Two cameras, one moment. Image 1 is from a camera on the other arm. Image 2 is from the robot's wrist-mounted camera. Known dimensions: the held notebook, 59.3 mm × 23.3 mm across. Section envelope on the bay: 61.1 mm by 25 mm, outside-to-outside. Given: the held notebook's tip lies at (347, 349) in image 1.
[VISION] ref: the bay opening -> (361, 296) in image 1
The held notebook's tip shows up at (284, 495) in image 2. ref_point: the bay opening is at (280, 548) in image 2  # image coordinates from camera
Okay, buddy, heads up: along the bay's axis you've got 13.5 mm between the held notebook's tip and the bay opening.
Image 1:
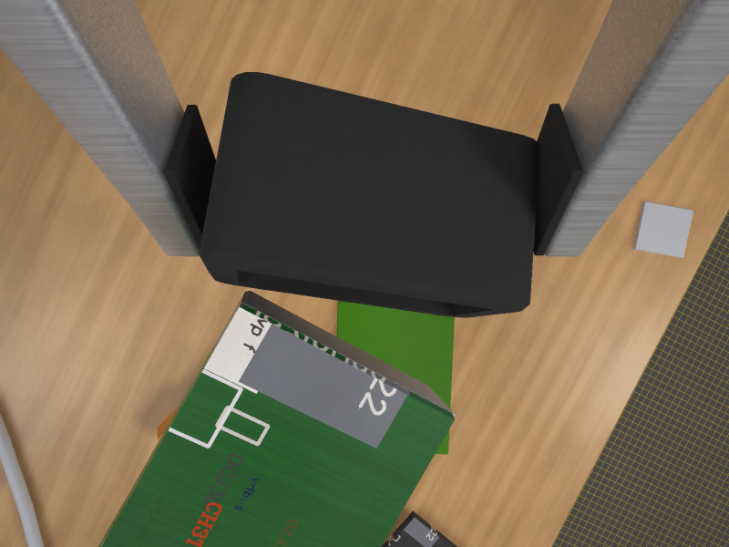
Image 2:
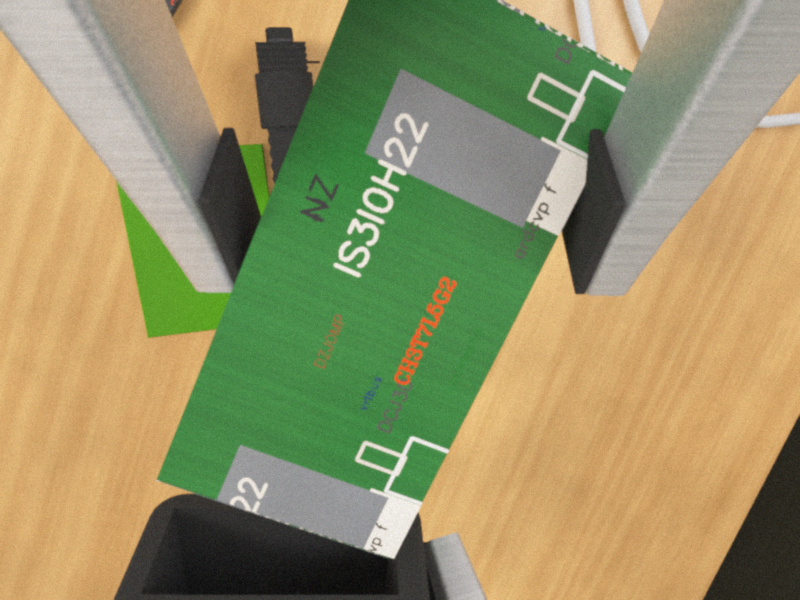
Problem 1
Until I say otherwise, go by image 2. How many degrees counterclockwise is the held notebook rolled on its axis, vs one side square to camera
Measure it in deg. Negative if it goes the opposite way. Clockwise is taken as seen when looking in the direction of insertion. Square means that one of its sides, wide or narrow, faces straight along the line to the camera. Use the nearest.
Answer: 7

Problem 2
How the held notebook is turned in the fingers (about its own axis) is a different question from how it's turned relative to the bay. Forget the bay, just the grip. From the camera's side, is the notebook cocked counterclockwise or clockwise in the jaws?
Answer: counterclockwise

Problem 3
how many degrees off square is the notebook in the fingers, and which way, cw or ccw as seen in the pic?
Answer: 6° ccw

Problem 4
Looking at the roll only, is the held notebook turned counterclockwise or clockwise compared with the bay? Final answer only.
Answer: clockwise

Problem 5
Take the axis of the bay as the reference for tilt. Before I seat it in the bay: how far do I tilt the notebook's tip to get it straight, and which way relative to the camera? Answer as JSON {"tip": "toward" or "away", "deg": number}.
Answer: {"tip": "away", "deg": 11}

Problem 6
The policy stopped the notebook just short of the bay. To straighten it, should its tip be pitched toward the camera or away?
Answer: Its tip should be pitched away from the camera.

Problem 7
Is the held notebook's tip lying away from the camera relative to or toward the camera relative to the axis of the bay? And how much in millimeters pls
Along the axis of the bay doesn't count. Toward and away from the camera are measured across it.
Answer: 5.4 mm away

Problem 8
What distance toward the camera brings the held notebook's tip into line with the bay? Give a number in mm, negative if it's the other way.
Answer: 5.4

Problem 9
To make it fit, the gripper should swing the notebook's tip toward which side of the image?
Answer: Right

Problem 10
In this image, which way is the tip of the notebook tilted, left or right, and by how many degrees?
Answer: Left, 22 degrees

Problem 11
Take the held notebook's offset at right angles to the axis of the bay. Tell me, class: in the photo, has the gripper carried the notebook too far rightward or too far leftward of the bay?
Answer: It has carried it too far rightward.

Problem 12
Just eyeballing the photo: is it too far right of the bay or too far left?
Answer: It's too far right.
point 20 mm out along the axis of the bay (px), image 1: (351, 376)
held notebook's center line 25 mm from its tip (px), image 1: (299, 433)
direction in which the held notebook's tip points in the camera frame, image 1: [0.50, -0.87, 0.00]
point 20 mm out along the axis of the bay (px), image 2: (278, 494)
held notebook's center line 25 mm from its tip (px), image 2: (322, 412)
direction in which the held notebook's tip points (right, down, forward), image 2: [-0.41, 0.89, 0.18]
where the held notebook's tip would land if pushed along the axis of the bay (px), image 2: (285, 531)
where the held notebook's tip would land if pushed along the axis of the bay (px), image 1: (354, 298)
